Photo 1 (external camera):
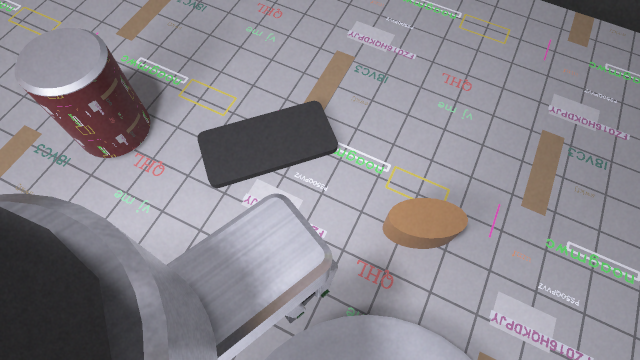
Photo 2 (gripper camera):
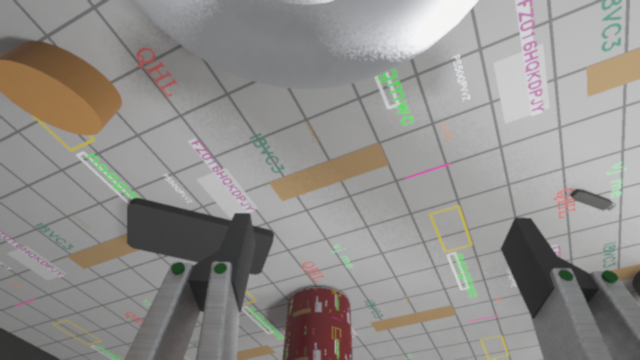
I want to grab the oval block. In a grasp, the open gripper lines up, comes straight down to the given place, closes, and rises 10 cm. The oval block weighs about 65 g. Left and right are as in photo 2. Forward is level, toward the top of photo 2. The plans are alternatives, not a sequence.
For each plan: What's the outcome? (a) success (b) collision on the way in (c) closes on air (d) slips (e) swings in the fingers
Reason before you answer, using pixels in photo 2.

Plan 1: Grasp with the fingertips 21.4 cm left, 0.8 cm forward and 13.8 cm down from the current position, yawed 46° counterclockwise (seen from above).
Open fingertips: (34, 121) and (90, 16)
Their height above the table: 0.5 cm
Way in: clear.
The fingers overlap it by 2.8 cm from their tips.
Width at the pads: 3.8 cm
Once gripped, the pads press on it head-on.
Weight: about 65 g
Center of mass: (60, 88), 0.7 cm horizontally from the middle of where it's gripped
The pads can hold that.
Answer: a

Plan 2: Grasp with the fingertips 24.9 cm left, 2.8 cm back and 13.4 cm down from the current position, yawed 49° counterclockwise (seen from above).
Open fingertips: (14, 162) and (53, 68)
Their height above the table: 0.9 cm
Way in: a finger hits the oval block at (18, 66).
Answer: b
